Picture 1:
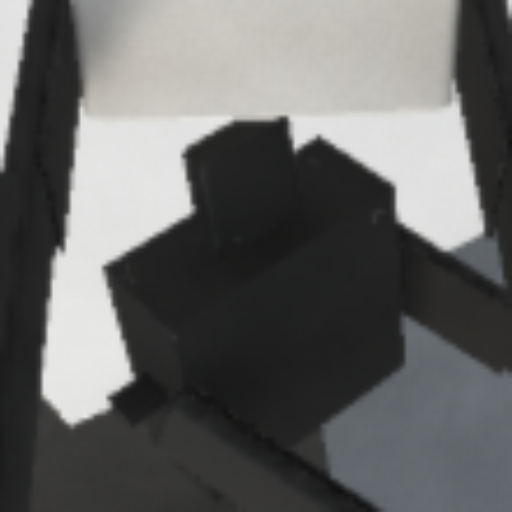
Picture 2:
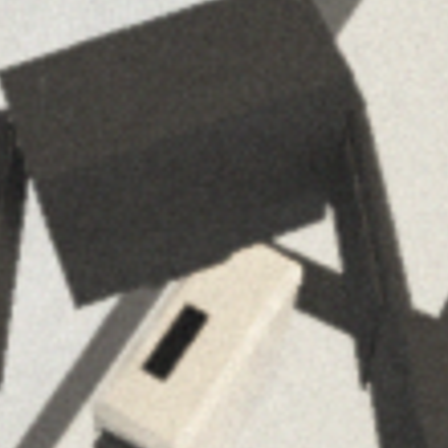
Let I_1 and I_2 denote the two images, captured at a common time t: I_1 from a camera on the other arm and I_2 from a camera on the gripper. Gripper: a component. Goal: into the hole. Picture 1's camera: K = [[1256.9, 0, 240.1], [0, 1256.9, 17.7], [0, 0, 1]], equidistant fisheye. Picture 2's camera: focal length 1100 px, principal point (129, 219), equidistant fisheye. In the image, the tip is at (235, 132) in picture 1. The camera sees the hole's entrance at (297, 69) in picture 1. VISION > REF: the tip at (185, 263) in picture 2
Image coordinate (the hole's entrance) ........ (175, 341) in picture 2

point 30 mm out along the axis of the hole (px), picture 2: (178, 256)
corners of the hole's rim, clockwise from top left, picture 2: (186, 300), (212, 315), (164, 384), (138, 369)
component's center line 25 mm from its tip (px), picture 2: (181, 193)
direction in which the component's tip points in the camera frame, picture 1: [-0.12, -0.83, -0.55]
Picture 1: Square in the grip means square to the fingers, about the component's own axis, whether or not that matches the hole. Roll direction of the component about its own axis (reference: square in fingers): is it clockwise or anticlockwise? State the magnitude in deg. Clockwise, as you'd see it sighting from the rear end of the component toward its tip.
20° anticlockwise
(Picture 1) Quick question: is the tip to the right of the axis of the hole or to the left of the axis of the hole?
left
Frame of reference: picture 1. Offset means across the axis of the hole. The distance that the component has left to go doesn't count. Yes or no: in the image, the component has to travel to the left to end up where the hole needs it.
No
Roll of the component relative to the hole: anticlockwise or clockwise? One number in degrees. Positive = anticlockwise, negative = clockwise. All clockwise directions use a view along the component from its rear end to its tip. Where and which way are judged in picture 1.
-37
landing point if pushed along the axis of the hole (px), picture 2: (184, 297)
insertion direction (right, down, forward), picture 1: [-0.03, -0.83, -0.55]
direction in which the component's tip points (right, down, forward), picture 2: [0.07, 0.44, 0.90]
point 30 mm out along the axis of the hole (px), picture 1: (298, 245)
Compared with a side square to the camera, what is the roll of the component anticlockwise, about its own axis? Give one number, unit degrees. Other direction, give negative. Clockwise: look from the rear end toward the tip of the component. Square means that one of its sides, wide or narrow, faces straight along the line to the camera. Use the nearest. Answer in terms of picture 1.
-32
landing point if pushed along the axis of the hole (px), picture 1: (232, 56)
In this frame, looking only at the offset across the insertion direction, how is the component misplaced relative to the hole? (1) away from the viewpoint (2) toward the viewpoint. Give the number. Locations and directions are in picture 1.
1
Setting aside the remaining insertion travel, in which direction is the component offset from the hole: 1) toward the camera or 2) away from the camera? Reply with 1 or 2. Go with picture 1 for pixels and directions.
2
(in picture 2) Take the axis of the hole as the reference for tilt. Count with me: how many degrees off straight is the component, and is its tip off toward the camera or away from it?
5 degrees, away from the camera.
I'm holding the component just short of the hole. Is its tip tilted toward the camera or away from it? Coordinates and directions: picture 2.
Away from the camera.
